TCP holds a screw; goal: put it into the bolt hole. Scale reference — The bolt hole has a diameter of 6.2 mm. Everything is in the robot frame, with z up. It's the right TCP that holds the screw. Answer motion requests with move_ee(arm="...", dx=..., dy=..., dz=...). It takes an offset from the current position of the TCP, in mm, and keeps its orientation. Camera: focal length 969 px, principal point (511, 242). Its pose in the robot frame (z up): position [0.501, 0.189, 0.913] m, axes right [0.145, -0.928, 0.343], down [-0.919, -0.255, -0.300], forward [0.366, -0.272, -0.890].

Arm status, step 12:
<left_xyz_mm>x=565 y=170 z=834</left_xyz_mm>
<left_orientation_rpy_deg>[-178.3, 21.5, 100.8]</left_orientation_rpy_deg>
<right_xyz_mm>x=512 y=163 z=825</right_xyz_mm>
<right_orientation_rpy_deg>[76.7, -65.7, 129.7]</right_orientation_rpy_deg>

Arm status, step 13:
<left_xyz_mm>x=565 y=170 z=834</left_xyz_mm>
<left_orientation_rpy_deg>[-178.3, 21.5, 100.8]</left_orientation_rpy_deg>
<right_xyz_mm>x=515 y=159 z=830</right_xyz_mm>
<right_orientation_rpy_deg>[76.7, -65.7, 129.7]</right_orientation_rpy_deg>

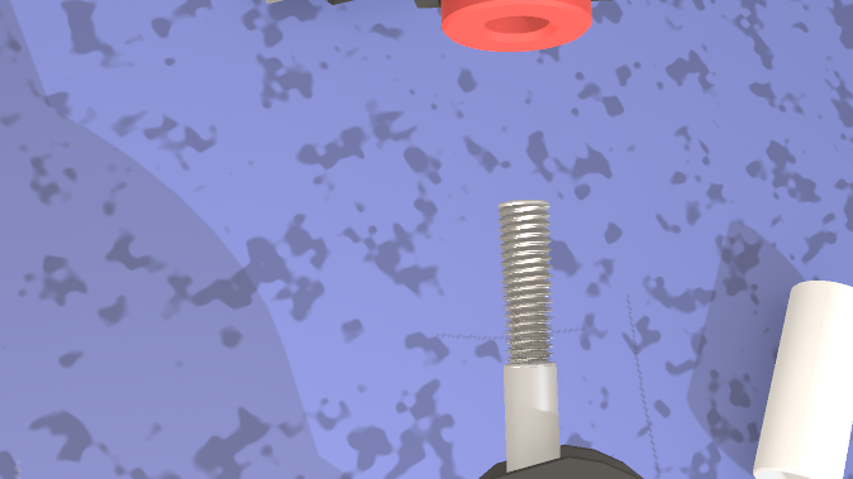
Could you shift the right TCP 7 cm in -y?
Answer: move_ee(arm="right", dx=0, dy=-70, dz=0)
